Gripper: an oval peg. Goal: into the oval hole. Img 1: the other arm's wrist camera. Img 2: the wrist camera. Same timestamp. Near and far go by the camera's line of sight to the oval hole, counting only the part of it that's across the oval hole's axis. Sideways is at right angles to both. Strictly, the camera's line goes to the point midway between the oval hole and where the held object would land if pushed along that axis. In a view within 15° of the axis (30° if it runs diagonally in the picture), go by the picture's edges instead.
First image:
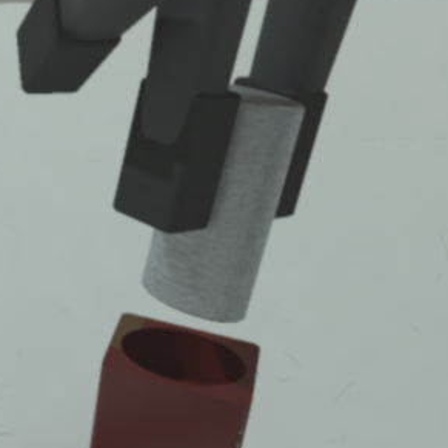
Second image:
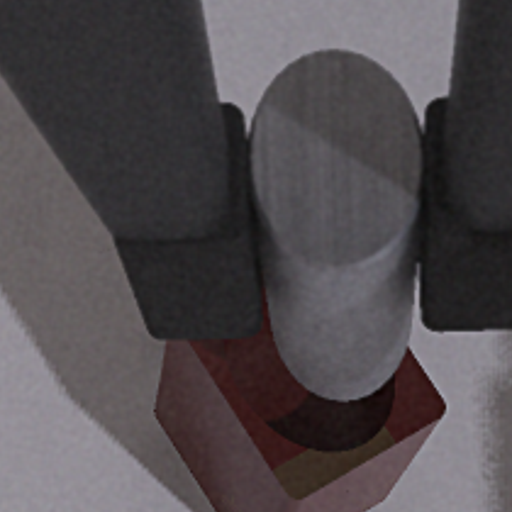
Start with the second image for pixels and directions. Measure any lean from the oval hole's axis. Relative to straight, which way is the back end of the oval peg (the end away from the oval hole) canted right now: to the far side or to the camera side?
Camera side

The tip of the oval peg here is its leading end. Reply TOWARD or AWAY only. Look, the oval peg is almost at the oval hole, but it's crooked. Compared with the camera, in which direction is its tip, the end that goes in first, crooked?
AWAY

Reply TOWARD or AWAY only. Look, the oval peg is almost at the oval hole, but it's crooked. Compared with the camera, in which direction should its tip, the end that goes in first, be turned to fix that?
TOWARD

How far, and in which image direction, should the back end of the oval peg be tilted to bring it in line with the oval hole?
8° to the right

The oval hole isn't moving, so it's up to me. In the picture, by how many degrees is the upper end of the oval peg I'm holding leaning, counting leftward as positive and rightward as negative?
8°

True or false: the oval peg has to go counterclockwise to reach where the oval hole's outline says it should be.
True.

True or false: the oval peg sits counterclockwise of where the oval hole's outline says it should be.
False.

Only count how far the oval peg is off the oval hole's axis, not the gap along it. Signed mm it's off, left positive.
-0.9 mm

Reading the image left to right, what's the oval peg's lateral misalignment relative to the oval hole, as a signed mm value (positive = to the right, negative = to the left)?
+0.9 mm

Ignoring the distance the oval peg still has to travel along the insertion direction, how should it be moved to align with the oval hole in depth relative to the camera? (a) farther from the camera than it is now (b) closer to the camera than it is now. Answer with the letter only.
b

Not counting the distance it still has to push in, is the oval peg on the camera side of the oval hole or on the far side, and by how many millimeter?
On the far side, 1.2 mm.

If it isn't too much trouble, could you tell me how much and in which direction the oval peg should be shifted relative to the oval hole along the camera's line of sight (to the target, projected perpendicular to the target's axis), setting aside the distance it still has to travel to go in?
1.2 mm toward the camera
